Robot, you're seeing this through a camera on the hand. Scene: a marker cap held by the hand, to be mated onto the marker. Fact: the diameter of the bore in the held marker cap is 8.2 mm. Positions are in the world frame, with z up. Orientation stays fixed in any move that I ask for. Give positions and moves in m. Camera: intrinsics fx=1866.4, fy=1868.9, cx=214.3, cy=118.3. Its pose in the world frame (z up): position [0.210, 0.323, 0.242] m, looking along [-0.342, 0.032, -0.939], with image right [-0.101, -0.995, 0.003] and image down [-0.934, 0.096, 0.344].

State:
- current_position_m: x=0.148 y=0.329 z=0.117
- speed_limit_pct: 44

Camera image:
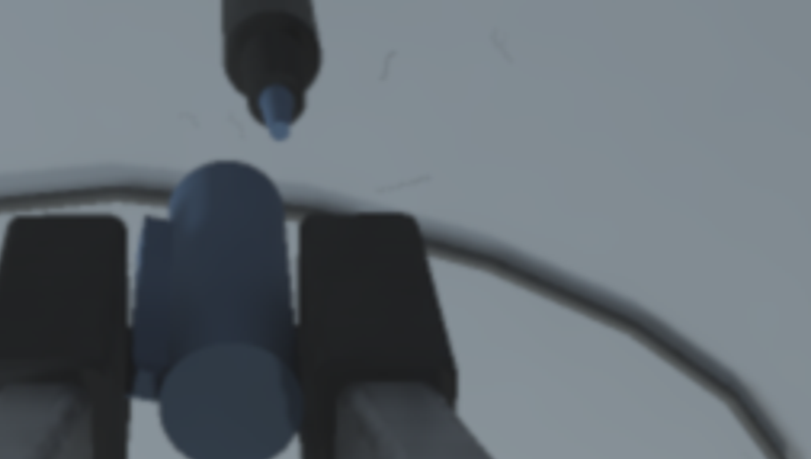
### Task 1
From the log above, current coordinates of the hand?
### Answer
x=0.148 y=0.329 z=0.117
